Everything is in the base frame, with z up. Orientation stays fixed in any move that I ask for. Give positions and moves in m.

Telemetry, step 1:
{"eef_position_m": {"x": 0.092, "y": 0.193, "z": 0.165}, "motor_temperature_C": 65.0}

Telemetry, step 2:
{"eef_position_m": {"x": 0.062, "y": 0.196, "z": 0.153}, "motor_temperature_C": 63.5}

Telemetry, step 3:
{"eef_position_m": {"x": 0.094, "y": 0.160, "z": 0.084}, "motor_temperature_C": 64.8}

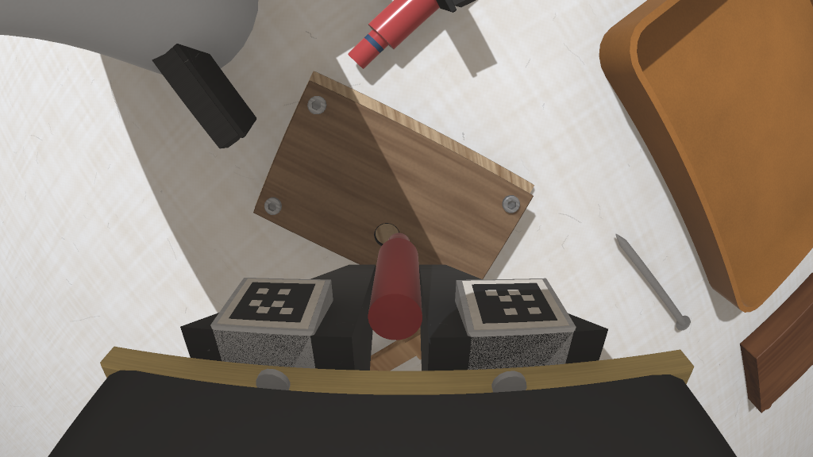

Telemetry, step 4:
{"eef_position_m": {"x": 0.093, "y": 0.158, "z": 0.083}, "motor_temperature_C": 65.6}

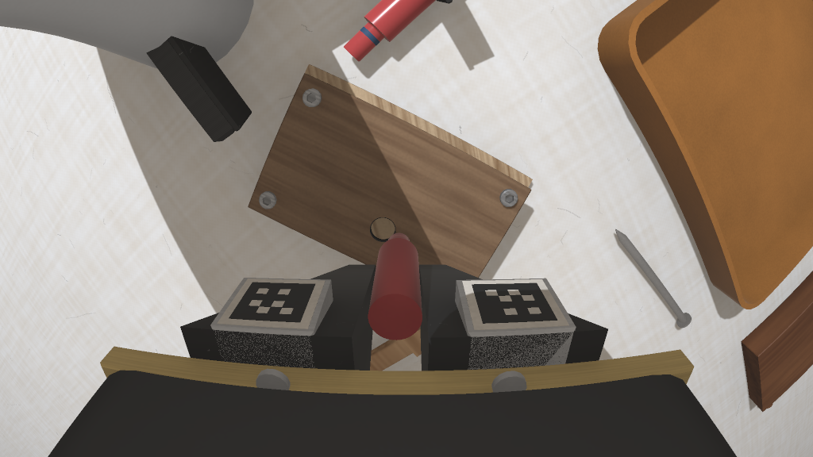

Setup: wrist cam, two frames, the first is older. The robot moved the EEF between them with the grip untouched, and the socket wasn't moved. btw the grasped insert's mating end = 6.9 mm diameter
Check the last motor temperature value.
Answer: 65.6 C

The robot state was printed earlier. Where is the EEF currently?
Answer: {"x": 0.093, "y": 0.158, "z": 0.083}

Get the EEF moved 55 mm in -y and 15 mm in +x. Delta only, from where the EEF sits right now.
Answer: {"x": 0.015, "y": -0.055, "z": 0.000}
